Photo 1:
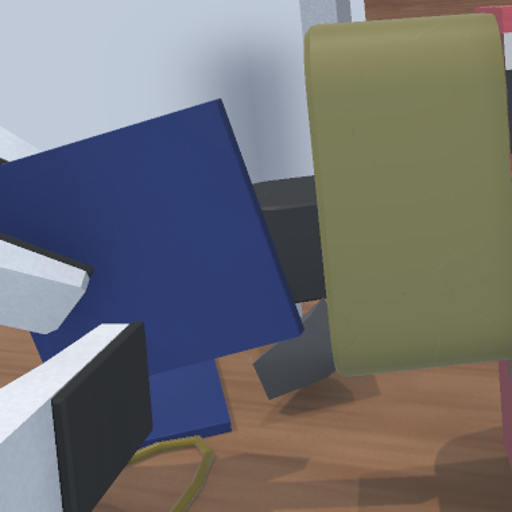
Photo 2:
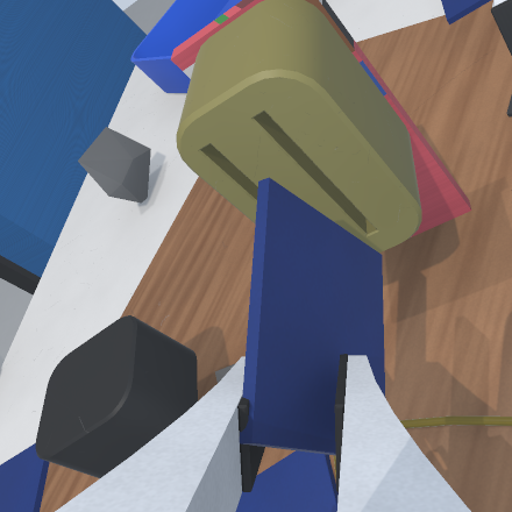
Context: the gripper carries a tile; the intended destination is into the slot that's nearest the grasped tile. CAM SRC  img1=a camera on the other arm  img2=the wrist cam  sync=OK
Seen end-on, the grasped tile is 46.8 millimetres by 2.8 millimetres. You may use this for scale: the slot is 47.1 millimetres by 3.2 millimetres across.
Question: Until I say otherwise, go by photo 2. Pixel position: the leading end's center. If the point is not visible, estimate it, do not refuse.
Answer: [328, 222]
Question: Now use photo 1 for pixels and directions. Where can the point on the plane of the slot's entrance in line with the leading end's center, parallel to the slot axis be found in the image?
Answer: [324, 213]
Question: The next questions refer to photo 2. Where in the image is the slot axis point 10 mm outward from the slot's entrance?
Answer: [321, 209]
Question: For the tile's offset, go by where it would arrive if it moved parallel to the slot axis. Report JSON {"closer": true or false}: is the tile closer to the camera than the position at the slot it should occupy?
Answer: {"closer": false}
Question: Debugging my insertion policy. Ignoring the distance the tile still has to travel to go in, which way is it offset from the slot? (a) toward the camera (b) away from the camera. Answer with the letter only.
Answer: b
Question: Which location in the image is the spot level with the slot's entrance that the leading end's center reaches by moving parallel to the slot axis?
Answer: [327, 188]
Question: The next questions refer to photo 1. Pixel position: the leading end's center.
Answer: [262, 218]
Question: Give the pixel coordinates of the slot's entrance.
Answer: [323, 198]
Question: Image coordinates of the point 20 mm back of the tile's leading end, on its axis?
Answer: [163, 246]
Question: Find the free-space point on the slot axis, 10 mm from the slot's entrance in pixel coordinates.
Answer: [268, 202]
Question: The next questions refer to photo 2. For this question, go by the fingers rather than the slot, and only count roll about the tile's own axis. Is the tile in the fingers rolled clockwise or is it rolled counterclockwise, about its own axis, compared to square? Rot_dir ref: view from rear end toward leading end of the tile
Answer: Counterclockwise
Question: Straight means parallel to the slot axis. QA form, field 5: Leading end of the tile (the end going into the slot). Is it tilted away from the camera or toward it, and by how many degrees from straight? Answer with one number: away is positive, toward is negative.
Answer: -17°
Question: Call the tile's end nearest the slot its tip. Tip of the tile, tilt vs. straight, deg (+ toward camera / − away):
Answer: 17°
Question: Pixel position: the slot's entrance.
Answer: [321, 180]
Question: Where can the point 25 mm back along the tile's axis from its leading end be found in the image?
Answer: [326, 324]
